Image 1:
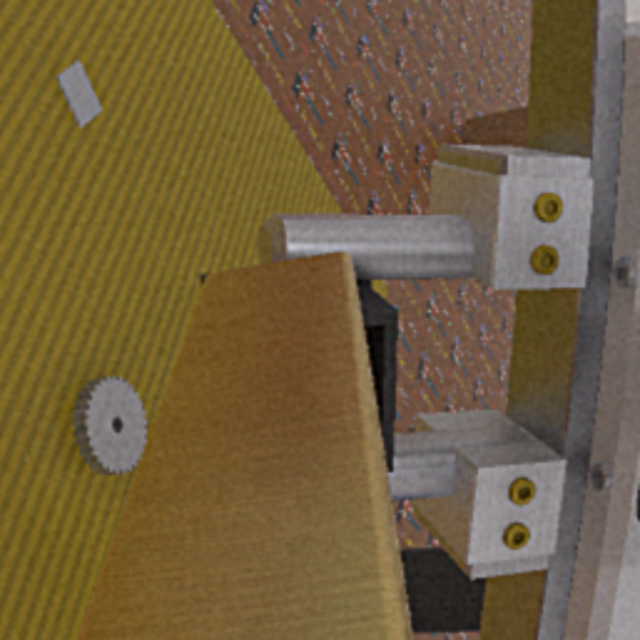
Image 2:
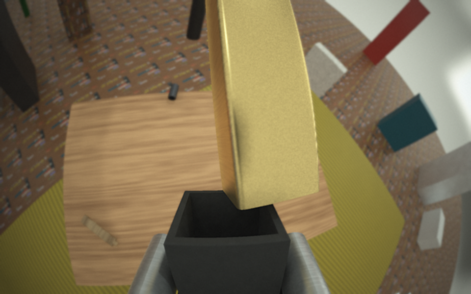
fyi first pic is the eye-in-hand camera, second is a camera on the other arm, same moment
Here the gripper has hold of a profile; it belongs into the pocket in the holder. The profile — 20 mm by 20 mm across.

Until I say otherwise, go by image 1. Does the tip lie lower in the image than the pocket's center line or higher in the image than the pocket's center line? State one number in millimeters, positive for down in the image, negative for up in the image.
-11
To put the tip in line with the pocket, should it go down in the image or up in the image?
down
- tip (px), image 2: (266, 190)
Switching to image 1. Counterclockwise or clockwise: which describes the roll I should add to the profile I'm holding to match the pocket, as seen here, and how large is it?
Clockwise, 10.8°.
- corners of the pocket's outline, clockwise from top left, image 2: (189, 192), (260, 190), (278, 233), (174, 237)
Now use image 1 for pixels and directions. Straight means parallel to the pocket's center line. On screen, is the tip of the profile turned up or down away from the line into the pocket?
up
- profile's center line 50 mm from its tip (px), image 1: (278, 519)
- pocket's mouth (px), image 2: (225, 210)
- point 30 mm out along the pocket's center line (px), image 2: (222, 78)
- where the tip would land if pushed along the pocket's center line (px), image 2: (265, 200)
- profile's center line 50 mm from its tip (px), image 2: (245, 12)
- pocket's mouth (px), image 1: (313, 398)
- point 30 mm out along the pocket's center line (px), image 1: (363, 480)
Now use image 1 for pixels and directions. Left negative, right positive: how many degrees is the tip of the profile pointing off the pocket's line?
10.5°
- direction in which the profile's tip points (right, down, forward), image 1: [0.03, -0.23, 0.97]
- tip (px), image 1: (289, 332)
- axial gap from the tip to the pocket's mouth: 3 mm
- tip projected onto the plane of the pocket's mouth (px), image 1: (285, 327)
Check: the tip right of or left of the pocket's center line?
left
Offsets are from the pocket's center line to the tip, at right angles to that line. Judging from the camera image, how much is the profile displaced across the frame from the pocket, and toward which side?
4 mm toward the left
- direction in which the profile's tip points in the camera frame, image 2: [0.10, 0.99, 0.04]
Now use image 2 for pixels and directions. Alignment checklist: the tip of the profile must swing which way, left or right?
left
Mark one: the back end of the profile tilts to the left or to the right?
left
